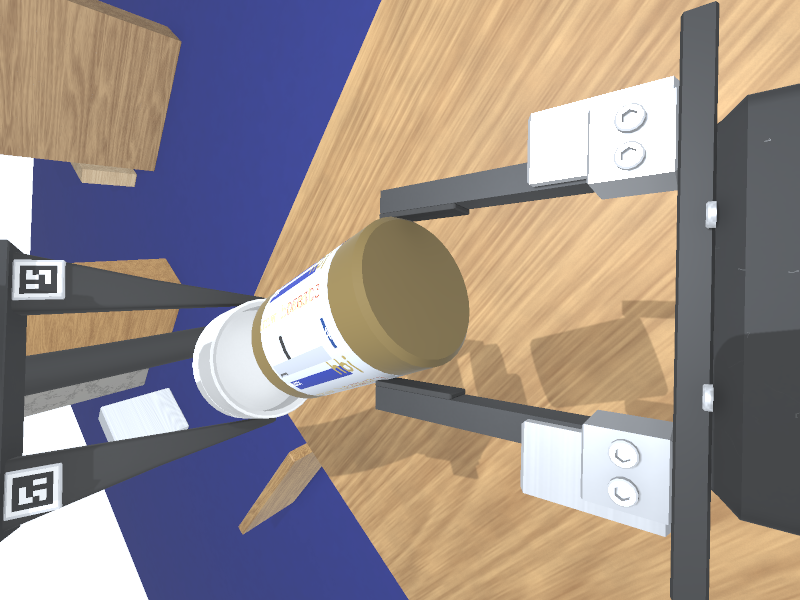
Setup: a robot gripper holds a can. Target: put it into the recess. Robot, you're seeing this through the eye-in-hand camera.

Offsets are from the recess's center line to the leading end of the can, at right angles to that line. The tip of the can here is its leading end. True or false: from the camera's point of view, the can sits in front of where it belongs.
False
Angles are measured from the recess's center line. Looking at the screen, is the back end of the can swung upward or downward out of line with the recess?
upward
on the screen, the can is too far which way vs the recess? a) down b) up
b
